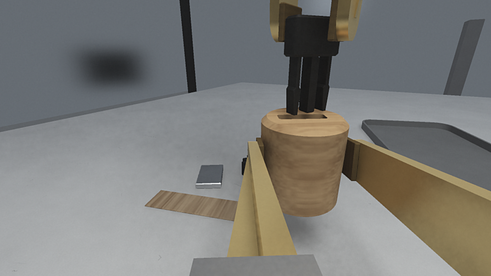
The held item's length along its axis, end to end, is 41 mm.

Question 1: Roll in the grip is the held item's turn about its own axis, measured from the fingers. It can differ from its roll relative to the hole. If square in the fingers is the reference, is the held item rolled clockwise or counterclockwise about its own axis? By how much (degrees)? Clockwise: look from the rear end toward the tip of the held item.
clockwise, 29 deg
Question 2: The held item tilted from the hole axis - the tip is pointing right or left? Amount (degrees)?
0 deg
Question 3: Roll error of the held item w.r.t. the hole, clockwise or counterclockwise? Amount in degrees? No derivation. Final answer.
counterclockwise, 24 deg
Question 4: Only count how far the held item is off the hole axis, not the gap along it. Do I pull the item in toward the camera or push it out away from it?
Pull it in toward the camera, 4 mm.
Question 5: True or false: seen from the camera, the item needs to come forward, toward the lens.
True
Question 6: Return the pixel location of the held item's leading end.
(306, 111)
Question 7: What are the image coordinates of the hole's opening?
(301, 116)
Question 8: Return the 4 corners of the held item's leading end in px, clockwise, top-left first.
(285, 112), (316, 107), (325, 110), (293, 115)
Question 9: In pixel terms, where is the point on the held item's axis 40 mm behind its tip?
(314, 18)
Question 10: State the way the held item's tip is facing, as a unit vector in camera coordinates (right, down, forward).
[0.01, 0.93, 0.37]
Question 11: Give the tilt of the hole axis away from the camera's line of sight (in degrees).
74 deg
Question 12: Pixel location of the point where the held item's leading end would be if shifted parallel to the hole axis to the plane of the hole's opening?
(305, 114)
